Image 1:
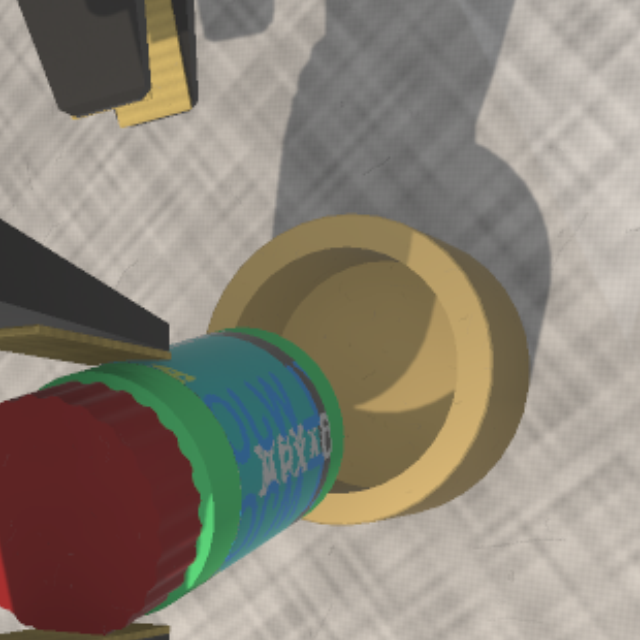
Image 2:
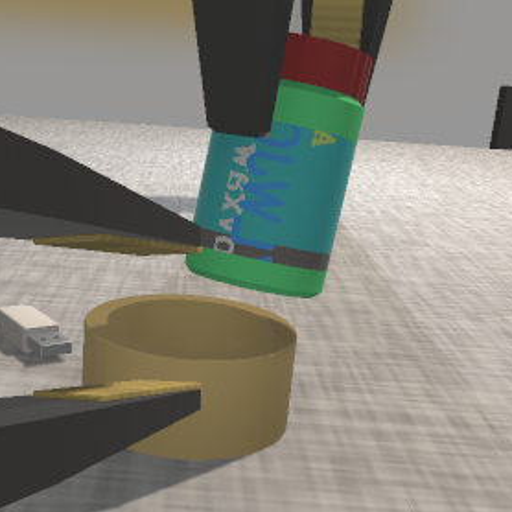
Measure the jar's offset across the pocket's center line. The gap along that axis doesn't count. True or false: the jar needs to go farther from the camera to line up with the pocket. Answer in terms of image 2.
False
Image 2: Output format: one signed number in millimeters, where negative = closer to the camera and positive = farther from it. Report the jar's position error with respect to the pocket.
2.1
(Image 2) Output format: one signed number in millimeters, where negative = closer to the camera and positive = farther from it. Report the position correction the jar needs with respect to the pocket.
-2.1
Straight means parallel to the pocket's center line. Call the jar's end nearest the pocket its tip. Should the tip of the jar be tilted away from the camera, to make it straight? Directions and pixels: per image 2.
Yes
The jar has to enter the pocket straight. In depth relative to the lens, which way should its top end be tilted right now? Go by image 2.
Toward the lens
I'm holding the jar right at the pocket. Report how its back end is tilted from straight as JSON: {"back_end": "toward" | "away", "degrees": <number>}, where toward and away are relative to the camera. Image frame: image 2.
{"back_end": "away", "degrees": 9}
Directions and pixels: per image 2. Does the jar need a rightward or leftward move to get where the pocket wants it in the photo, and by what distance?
Leftward, 16.9 mm
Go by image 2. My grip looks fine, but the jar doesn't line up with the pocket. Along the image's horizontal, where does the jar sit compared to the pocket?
To the right of it.
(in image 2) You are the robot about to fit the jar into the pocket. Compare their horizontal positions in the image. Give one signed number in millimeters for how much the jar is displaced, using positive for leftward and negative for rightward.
-16.9 mm
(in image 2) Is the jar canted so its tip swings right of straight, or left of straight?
Left
